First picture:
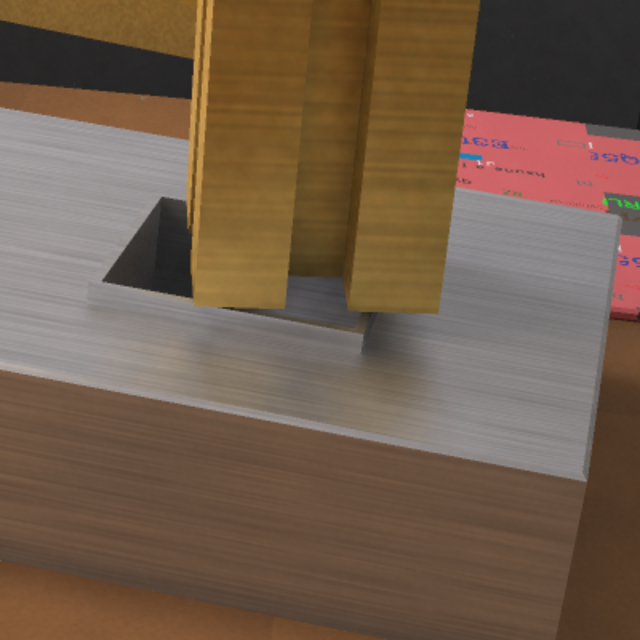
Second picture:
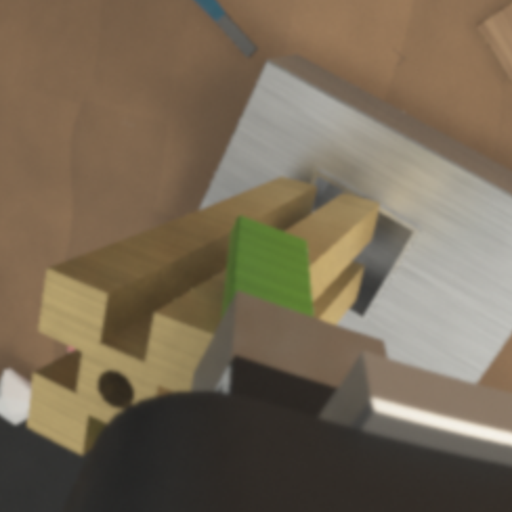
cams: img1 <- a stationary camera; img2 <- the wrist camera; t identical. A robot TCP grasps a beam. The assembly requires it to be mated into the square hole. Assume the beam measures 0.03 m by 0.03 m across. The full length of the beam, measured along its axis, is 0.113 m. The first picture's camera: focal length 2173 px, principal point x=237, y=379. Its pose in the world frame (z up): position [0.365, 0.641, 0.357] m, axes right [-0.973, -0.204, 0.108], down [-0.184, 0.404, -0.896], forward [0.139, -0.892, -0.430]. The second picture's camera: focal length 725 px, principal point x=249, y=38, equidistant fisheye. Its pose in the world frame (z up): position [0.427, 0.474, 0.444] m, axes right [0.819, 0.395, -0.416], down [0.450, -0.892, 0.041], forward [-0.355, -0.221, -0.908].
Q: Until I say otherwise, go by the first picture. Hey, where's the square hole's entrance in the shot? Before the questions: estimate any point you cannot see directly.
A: x=252, y=258
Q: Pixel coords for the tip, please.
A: x=306, y=251
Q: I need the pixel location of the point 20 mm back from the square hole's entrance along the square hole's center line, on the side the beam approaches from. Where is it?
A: x=270, y=111
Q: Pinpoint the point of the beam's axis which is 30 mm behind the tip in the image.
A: x=327, y=32
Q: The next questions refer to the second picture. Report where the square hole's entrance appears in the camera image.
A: x=341, y=248
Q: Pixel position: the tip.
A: x=318, y=238
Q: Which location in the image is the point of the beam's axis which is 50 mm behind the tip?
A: x=259, y=284
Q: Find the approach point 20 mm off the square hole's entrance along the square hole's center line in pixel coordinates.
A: x=318, y=270
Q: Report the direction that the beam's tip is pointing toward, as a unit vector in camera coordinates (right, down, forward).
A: [0.35, 0.05, 0.93]
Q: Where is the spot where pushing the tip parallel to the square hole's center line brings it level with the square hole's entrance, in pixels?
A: x=321, y=235
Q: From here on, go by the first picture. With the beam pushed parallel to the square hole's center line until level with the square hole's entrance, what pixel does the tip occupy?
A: x=304, y=268
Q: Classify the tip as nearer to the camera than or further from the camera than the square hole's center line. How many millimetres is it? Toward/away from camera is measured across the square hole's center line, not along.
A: Nearer, 1 mm
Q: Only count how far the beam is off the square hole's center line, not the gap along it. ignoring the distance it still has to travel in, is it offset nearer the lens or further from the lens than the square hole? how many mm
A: nearer the lens, 1 mm
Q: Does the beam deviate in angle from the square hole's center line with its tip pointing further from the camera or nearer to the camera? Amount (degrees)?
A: Further, 6.0°
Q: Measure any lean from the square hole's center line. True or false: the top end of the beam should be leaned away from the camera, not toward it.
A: True
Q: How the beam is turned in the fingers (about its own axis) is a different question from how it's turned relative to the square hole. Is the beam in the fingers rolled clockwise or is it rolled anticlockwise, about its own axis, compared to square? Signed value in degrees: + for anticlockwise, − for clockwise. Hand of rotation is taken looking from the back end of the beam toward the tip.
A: 15.2
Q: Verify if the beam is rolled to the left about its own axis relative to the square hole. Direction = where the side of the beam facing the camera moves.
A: No
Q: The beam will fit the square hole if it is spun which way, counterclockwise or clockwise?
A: clockwise
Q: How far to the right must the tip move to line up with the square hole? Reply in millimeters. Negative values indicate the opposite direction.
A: -7
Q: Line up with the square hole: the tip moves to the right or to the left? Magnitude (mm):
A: Left, 7 mm
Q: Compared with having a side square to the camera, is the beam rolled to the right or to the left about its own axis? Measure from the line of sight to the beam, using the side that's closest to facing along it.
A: Right
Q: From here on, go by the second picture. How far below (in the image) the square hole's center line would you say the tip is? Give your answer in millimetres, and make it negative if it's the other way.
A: -3
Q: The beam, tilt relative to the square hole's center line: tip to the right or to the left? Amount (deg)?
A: Left, 3.7°
